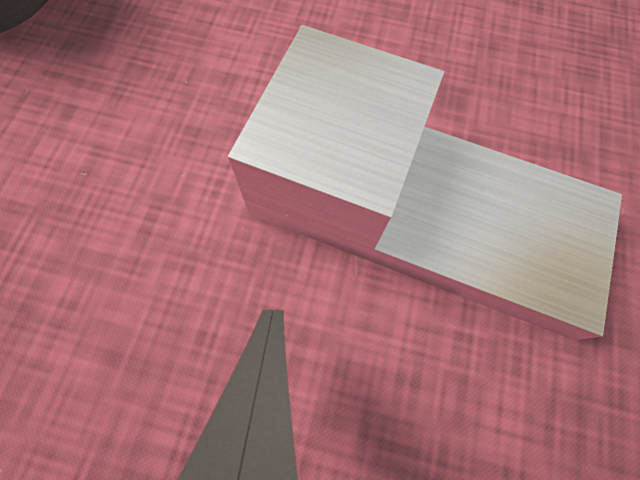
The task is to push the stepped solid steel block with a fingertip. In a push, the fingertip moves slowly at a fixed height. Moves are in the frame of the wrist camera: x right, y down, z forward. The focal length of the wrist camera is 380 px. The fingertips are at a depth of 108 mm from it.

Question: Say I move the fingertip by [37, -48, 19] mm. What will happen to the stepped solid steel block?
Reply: It slides along with almost no turn.
